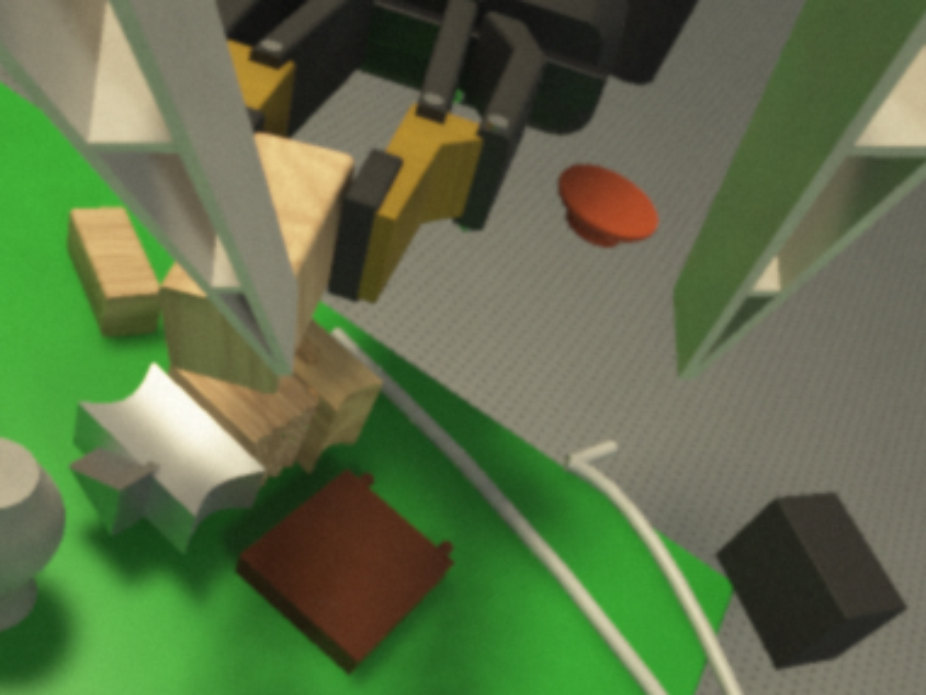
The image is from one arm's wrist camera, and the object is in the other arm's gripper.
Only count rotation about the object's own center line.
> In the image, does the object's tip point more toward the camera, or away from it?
Toward
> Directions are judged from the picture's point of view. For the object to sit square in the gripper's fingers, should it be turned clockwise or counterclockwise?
Clockwise
